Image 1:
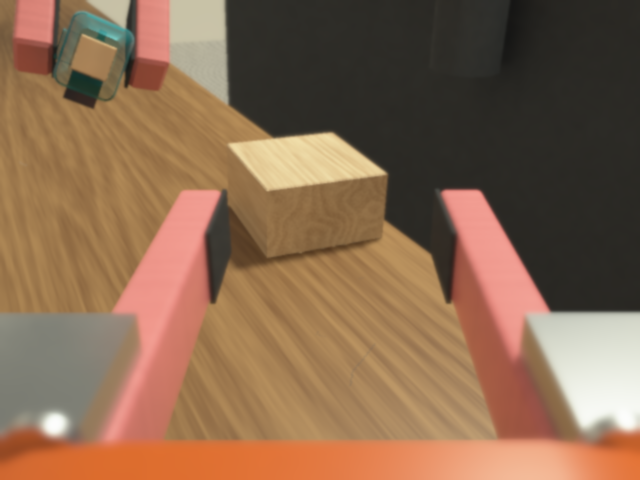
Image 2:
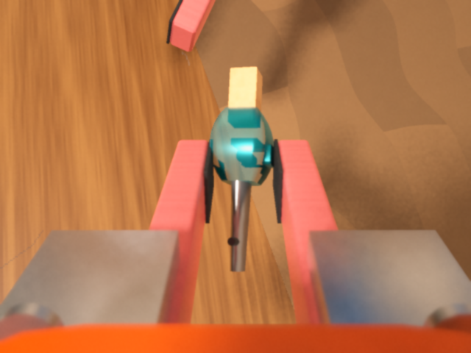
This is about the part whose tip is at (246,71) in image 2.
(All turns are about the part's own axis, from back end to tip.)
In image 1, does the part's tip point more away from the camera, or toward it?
Toward
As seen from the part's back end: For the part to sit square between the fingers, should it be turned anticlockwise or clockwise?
Clockwise
